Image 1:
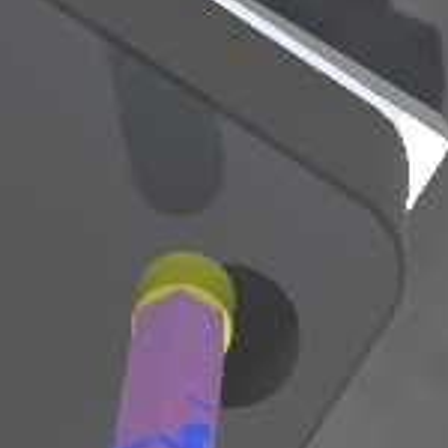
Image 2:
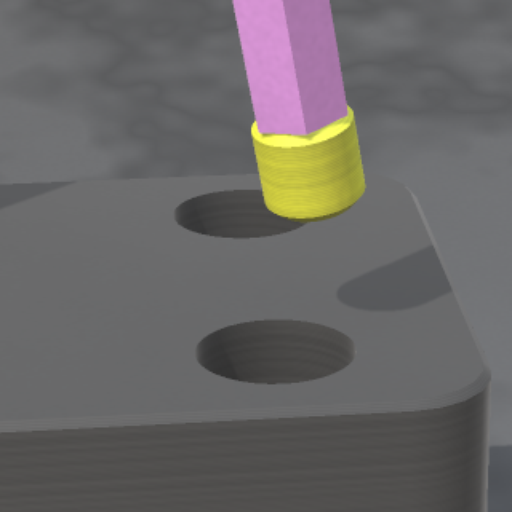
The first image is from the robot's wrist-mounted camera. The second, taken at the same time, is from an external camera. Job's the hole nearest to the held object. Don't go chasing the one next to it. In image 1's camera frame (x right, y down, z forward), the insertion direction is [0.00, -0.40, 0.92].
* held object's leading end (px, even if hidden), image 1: (186, 292)
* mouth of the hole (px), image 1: (227, 336)
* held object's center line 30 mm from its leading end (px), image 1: (165, 436)
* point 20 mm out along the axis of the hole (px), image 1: (213, 387)
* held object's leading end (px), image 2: (316, 202)
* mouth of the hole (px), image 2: (275, 350)
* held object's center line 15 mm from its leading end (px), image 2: (290, 56)
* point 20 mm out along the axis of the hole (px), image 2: (272, 146)
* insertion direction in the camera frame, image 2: [0.00, 0.87, 0.49]
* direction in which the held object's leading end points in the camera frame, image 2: [0.15, 0.79, 0.60]
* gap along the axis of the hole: 12 mm
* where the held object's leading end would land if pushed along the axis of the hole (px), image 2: (317, 321)
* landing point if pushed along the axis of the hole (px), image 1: (196, 264)

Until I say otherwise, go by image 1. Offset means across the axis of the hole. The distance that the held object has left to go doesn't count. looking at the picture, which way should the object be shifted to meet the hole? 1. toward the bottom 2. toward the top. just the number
1

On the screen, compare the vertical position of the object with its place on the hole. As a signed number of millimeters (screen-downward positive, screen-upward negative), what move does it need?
+8 mm

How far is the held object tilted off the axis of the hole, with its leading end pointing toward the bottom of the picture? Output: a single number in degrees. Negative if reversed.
-11.9

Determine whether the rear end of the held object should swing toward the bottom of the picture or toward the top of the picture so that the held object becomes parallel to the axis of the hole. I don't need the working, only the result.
up

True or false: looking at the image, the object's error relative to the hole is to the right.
False

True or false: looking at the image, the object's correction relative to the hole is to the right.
True

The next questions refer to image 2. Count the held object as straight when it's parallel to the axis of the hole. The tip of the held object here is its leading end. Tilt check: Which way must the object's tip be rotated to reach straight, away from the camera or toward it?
The tip must be rotated 8.0° toward the camera.

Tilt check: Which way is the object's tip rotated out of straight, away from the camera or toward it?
The tip is rotated 8.0° away from the camera.
